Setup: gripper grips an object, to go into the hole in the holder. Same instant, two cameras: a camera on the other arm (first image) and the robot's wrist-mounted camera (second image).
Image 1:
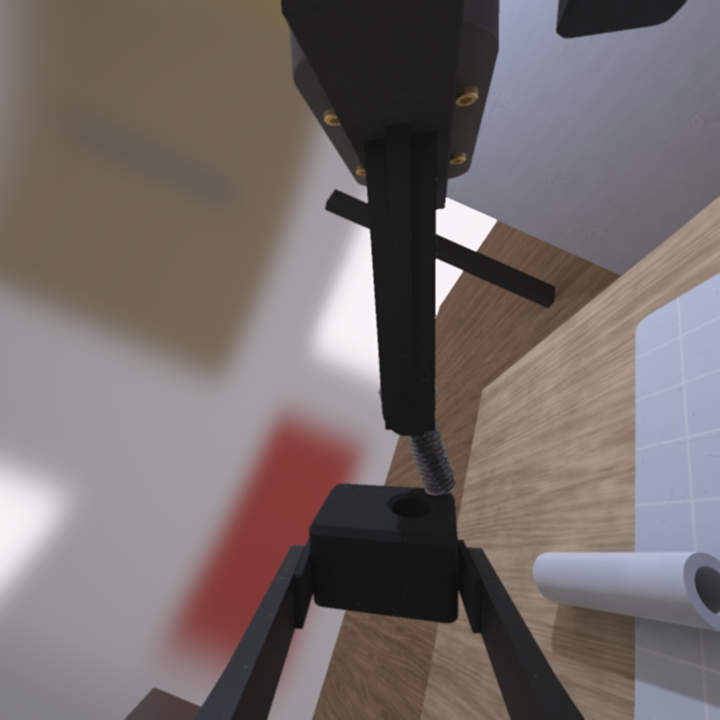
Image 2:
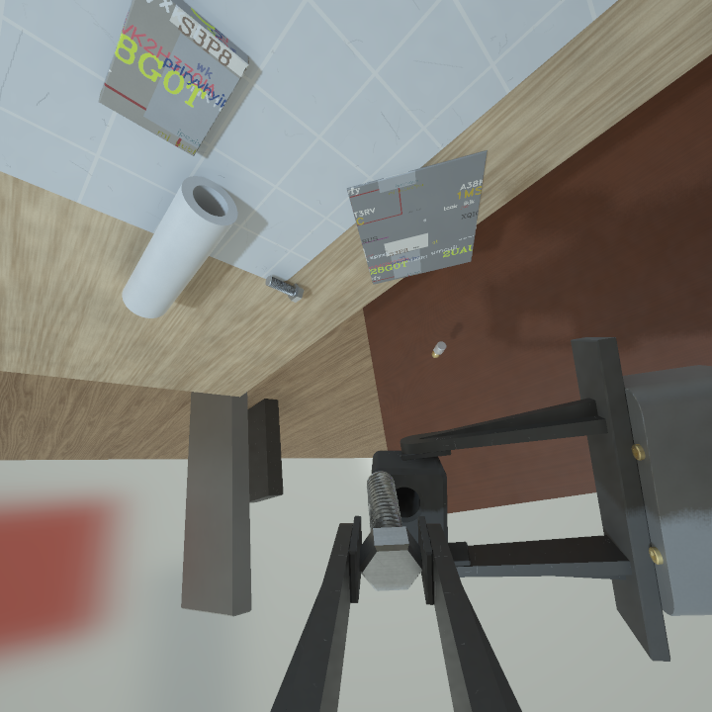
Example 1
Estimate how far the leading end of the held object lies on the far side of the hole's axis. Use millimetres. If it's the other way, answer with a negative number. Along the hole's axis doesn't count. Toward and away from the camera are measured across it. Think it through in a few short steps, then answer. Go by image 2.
Image 2: leading end at (380, 482), hole at (404, 503)
Image 1: leading end at (440, 487), hole at (410, 504)
Let g be the gap along the axis, d the offset away from image 2's camera, and s the offset to the right in image 2
s ≈ -8.4 mm
In image 2 it looks -7.9 mm out along the axis: 0.42 g + 0.91 d + 0.06 s = -7.9
In image 1 it looks 5.1 mm out along the axis: 0.87 g + 0.03 d - 0.48 s = 5.1
Solving: g = 1.5 mm, d = -8.8 mm
Final answer: -8.8

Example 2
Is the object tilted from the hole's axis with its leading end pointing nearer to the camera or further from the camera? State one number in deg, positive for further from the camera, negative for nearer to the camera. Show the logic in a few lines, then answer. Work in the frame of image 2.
Leading end at (380, 482)
30 mm back along its center line: (389, 551)
If it were straight, that would be at (379, 524)
The difference has a component of 29.0 px further from the camera
At about 3.53 px/mm, that's 29.0 / 3.53 = 8.2 mm
Its tail end leans asin(8.2 / 30) = 16° that way, so its leading end points nearer to the camera
Final answer: -16

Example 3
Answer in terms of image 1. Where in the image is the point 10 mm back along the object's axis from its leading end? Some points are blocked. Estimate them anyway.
(431, 457)

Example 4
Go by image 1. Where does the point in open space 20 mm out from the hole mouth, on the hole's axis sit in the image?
(409, 437)

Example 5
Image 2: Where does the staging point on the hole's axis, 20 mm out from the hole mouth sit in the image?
(408, 533)

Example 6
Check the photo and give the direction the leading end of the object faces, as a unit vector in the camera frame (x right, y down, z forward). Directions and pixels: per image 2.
[-0.03, -0.31, 0.95]

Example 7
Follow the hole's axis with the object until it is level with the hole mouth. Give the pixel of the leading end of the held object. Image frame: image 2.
(380, 480)

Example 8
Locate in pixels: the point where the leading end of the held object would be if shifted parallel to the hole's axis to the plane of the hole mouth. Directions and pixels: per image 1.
(441, 491)
